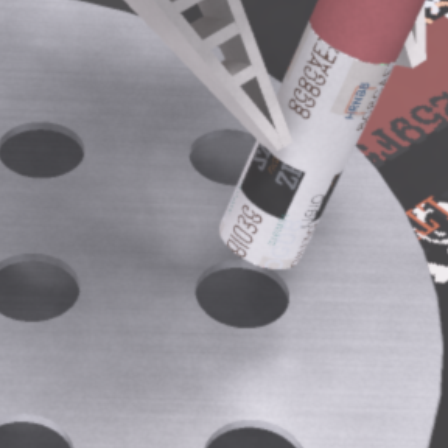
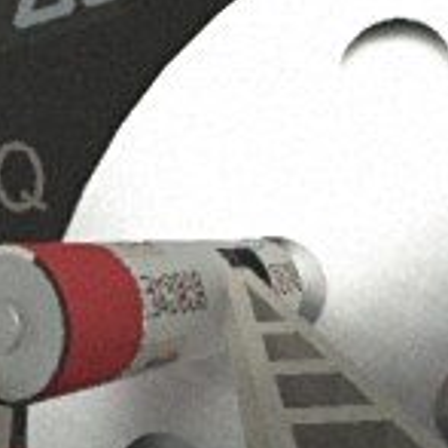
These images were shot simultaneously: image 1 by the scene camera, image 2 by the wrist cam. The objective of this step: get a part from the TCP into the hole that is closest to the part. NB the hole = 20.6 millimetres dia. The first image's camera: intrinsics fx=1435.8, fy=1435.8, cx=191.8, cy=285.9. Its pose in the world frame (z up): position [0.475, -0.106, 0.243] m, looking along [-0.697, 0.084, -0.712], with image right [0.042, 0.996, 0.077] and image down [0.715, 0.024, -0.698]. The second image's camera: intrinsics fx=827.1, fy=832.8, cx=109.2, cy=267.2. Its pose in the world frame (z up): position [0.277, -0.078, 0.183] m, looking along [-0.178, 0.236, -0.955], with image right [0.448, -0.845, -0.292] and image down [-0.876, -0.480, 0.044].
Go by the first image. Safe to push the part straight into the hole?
No. Swing the part's rear end 14° to the left and 12° toward the viewer, pivoting on its tip. Move the part 0.0020 m to the left. Then push it straight in.
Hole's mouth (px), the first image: (242, 293)
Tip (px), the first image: (259, 242)
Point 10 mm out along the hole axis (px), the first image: (247, 260)
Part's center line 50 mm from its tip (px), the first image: (354, 37)
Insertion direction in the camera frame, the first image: [-0.08, 0.70, 0.71]
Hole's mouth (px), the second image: (272, 288)
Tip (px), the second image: (253, 288)
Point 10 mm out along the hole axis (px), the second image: (267, 291)
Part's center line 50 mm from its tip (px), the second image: (84, 314)
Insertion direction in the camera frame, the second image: [0.29, -0.04, 0.96]
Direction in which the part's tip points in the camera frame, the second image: [0.57, -0.04, 0.82]
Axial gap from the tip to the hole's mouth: 0.0152 m
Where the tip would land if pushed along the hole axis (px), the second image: (263, 283)
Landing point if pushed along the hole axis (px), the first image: (251, 293)

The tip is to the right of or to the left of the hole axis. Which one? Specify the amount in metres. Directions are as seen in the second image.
Left, 0.0018 m

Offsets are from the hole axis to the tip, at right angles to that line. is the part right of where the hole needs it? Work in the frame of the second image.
no
